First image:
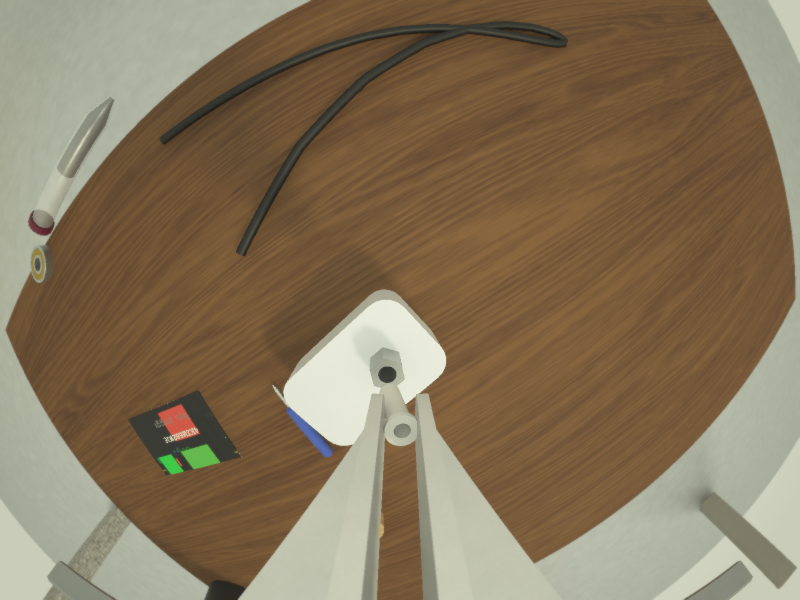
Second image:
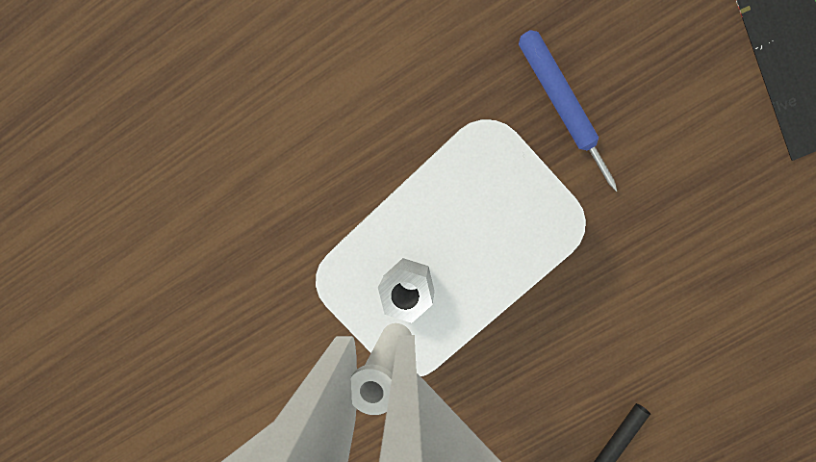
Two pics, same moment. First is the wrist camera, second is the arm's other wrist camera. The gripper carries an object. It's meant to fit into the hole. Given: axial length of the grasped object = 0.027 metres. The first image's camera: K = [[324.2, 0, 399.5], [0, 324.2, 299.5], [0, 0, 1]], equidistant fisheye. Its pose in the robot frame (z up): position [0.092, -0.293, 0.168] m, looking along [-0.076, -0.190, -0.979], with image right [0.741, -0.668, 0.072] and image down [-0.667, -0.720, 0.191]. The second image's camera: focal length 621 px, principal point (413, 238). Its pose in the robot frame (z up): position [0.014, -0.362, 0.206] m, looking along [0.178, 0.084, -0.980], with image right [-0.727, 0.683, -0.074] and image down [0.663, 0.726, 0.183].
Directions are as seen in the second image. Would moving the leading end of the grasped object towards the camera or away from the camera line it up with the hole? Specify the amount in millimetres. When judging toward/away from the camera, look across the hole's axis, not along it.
Towards, 3.3 mm

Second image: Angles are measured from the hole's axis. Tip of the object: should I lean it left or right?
Left.

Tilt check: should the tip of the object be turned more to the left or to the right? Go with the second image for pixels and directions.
left

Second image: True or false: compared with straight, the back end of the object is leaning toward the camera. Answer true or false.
false

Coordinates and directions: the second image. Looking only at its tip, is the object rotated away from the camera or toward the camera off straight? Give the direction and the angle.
Toward the camera, 5.4°

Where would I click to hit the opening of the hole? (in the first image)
(387, 374)

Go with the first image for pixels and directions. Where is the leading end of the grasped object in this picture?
(389, 393)

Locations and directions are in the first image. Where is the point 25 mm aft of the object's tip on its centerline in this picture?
(401, 428)

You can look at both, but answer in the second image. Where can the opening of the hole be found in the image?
(405, 296)

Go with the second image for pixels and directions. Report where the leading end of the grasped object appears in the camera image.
(396, 337)

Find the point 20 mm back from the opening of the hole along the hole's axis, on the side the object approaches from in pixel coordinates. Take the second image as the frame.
(398, 318)

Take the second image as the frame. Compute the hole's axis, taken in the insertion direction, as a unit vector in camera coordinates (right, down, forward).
[0.07, -0.18, 0.98]

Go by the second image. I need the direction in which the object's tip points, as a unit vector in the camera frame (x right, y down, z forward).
[0.16, -0.25, 0.95]

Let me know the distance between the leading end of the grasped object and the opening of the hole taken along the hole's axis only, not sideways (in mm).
24.0 mm

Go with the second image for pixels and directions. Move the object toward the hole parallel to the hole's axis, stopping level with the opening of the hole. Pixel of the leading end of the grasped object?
(405, 308)

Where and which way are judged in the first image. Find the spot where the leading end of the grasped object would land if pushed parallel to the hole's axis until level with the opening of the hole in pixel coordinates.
(387, 367)

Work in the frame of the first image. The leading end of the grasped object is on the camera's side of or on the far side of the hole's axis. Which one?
Camera's side
